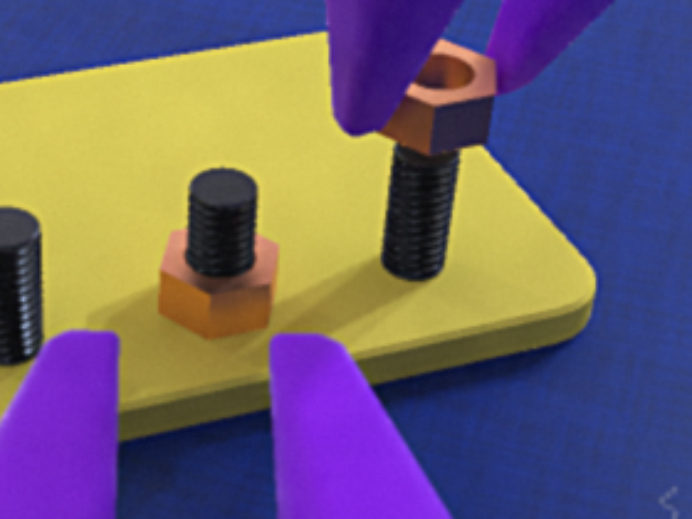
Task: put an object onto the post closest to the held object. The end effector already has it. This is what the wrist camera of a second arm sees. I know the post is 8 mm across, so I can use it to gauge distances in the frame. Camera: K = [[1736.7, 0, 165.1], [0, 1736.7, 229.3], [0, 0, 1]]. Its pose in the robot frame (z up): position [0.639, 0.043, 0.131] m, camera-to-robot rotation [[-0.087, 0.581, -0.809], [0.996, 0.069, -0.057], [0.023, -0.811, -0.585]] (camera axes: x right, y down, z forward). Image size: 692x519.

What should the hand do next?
It's lined up and straight, so slide it straight on.
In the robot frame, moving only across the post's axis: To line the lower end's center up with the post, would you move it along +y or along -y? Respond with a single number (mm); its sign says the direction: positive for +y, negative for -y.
-0.1
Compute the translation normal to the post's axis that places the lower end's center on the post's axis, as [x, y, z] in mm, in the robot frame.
[0.1, -0.1, 0.0]
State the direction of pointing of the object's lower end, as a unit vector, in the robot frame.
[0.00, 0.01, -1.00]
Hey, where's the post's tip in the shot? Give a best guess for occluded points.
(427, 147)
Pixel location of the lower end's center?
(431, 122)
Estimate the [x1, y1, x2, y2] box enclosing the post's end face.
[394, 130, 460, 166]
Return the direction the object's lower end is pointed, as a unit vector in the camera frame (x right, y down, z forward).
[-0.02, 0.81, 0.59]
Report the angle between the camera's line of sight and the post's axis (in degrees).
58°
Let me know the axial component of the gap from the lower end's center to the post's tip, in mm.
3.4 mm
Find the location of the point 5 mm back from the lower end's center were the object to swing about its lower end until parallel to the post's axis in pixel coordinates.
(436, 85)
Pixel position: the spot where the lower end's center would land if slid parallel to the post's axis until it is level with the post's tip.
(428, 147)
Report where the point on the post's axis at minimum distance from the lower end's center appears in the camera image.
(430, 123)
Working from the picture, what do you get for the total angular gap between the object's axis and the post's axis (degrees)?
0°
